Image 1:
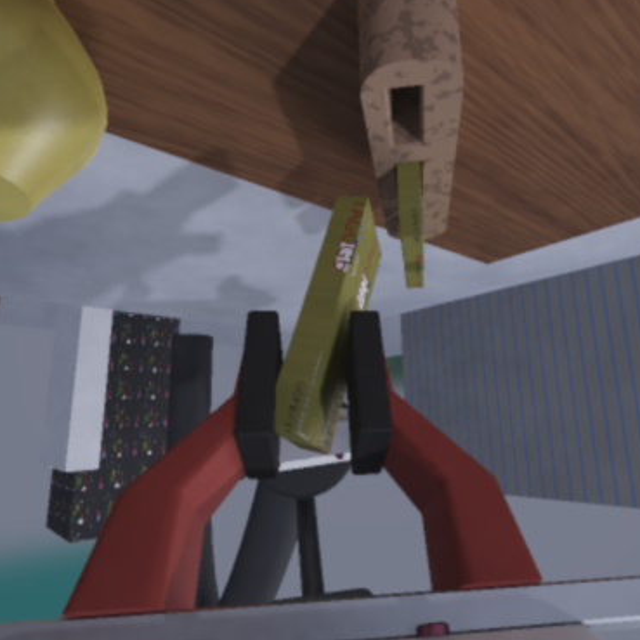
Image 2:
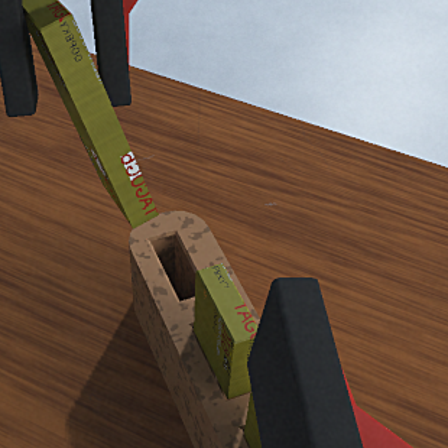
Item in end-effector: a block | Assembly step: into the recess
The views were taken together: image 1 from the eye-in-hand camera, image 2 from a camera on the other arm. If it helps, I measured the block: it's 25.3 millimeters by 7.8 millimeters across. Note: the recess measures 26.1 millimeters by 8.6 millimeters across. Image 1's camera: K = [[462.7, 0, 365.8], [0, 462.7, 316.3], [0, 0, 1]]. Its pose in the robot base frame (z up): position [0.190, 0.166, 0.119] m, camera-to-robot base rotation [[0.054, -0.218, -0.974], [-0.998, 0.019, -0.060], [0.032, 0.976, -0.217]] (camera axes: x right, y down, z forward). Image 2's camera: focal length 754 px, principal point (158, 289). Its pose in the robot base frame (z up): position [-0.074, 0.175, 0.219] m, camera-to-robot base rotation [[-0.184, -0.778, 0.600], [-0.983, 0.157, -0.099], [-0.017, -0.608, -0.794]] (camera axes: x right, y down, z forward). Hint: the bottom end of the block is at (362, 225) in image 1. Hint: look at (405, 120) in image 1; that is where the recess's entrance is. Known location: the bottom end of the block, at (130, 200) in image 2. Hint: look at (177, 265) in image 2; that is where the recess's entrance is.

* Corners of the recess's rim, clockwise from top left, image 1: (387, 90), (420, 87), (421, 144), (393, 147)
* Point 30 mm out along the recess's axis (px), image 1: (411, 216)
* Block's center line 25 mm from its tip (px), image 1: (338, 306)
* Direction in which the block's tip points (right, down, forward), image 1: [0.23, -0.89, 0.39]
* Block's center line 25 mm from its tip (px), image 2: (97, 127)
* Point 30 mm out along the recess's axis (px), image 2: (177, 197)
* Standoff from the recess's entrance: 32.2 mm
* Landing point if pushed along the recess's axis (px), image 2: (135, 272)
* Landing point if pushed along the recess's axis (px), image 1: (358, 120)
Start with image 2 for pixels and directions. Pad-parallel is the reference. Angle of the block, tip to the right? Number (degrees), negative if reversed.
16.2
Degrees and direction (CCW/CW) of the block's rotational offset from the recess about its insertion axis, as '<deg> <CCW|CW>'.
3.9 CCW
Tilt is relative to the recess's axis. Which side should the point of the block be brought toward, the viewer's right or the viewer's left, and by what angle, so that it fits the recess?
The viewer's left, 17.2°
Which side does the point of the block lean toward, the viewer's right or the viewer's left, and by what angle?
The viewer's right, 17.2°
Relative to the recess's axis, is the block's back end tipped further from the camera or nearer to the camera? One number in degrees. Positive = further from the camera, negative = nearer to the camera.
7.9
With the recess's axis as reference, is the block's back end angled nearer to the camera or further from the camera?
Further
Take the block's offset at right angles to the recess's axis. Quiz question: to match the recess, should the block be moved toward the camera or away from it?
Away from it
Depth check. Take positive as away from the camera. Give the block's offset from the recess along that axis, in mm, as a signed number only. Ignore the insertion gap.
-2.6
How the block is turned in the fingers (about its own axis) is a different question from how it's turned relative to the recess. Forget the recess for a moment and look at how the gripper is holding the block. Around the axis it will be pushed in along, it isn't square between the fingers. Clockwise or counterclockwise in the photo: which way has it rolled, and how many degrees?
counterclockwise, 15.5 degrees
